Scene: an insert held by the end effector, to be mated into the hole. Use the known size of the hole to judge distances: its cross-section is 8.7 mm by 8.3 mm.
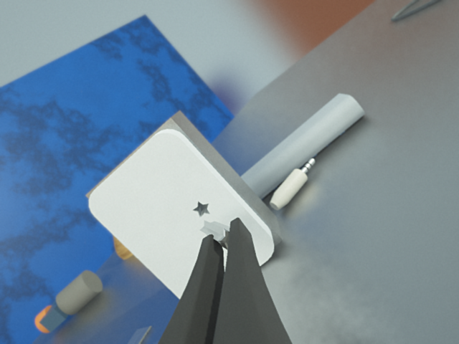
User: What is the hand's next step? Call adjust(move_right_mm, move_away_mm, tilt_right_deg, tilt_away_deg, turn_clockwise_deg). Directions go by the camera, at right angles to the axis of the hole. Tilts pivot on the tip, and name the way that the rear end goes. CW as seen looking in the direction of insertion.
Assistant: adjust(-4.5, -3.0, -11, 21, 4)
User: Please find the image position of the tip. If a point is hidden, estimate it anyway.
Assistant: (208, 227)
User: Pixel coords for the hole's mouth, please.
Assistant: (201, 209)
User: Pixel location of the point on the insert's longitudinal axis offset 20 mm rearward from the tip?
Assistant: (217, 232)
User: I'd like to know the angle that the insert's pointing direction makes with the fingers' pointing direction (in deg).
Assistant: 26
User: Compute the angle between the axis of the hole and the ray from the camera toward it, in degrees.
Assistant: 21
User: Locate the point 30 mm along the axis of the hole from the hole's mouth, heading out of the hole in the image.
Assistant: (195, 236)
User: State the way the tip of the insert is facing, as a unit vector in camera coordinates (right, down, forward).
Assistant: [-0.24, 0.05, 0.97]
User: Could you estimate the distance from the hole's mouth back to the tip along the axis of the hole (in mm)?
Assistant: 13.2
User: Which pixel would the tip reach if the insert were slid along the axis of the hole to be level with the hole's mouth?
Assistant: (210, 216)
